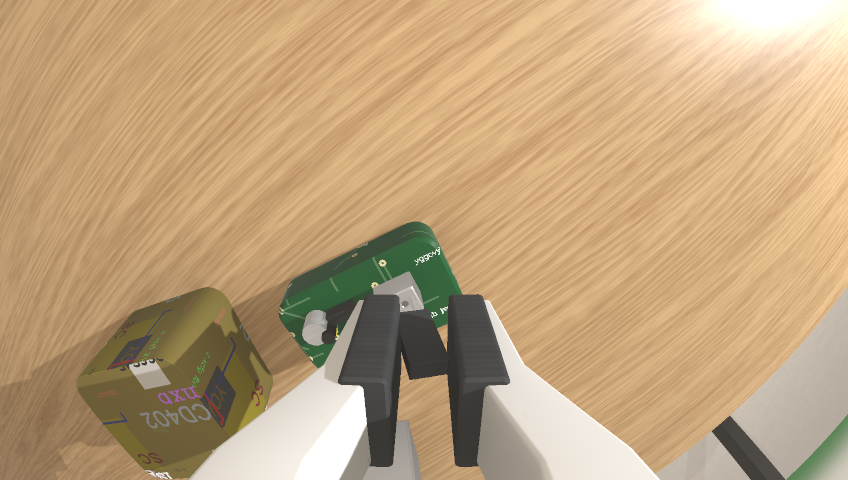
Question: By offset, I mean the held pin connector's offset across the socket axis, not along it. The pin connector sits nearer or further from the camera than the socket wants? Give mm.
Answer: Nearer, 3 mm.

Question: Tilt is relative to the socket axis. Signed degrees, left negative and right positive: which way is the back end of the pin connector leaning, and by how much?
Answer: +6°

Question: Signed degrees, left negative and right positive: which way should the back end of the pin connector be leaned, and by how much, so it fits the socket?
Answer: -6°

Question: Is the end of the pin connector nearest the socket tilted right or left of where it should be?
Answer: left

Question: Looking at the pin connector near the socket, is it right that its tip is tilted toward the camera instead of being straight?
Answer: Yes

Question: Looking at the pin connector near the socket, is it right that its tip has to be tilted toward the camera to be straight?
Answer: No

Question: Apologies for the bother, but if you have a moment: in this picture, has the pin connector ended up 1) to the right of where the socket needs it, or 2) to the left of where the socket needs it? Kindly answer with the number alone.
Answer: 1

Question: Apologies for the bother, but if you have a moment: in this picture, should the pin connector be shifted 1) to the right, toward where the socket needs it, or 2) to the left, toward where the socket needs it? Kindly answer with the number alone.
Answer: 2

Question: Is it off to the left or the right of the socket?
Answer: right

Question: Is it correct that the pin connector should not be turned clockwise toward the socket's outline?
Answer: Yes

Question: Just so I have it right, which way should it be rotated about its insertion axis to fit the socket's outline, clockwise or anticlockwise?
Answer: Anticlockwise
